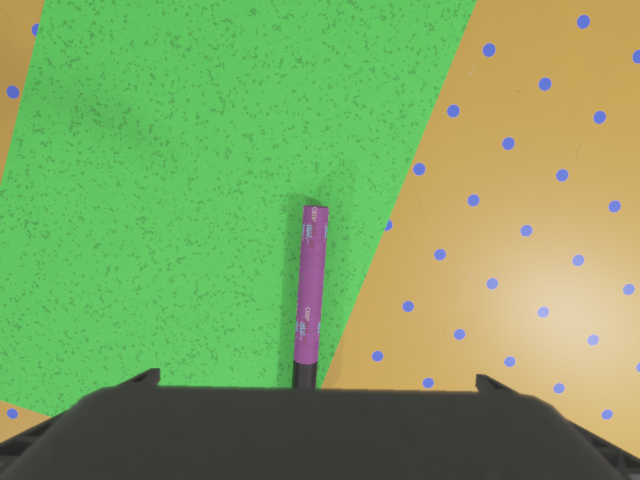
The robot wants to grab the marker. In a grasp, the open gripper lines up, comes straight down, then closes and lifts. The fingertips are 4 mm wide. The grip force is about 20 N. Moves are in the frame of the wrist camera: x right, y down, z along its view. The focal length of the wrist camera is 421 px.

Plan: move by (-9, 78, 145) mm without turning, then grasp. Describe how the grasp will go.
The fingers miss it, and close on air.

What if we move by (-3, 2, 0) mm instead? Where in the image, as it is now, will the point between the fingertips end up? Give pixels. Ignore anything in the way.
(310, 381)

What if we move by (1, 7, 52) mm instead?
(319, 355)

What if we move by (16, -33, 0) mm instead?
(366, 272)

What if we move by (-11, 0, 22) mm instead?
(288, 357)
